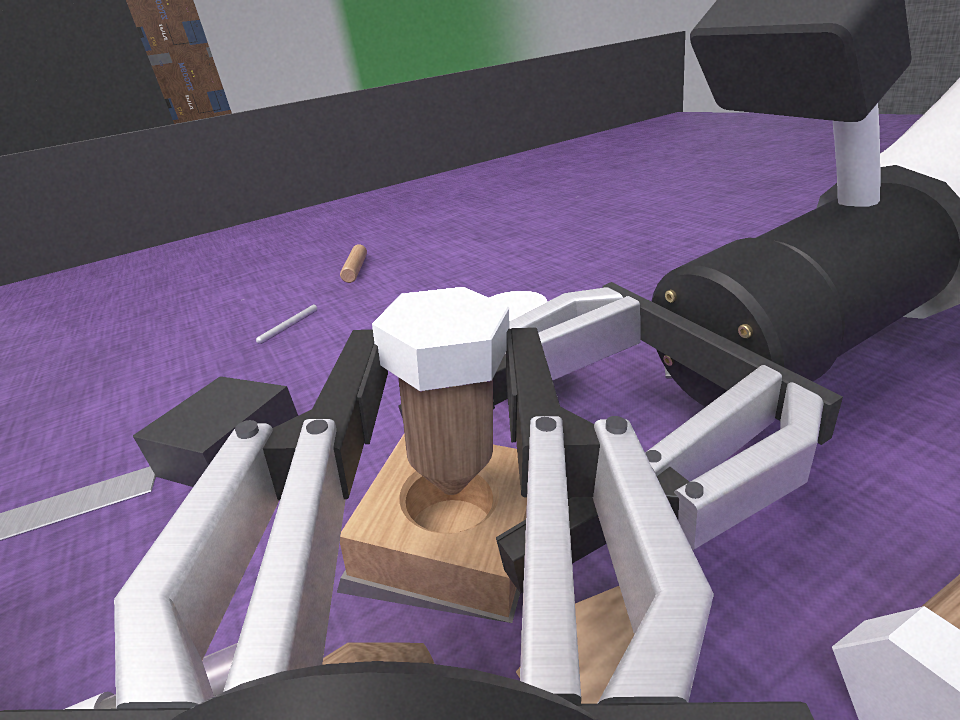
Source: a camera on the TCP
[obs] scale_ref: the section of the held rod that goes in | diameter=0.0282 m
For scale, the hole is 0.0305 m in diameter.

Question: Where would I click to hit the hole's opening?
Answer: (449,494)

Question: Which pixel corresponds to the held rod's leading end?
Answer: (451,487)

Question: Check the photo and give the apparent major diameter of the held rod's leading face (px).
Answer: 21 px

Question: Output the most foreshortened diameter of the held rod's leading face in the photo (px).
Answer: 15 px

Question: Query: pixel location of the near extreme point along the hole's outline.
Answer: (450,528)

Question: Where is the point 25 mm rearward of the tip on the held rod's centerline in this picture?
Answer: (448,430)

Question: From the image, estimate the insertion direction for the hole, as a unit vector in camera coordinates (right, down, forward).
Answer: [0.01, 0.85, 0.53]

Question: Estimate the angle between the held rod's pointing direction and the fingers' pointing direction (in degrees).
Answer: 90 degrees

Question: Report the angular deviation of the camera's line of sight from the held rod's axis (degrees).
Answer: 46 degrees

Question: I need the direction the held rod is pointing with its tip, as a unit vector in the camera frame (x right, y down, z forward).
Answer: [0.01, 0.85, 0.53]

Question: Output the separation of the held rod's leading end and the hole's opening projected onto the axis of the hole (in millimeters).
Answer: 3.3 mm

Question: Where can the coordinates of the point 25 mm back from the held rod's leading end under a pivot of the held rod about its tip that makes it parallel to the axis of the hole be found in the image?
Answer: (449,430)

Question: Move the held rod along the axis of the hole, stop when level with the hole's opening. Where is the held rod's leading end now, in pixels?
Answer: (452,494)

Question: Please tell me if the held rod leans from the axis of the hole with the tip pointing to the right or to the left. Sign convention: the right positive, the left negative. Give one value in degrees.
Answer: 0
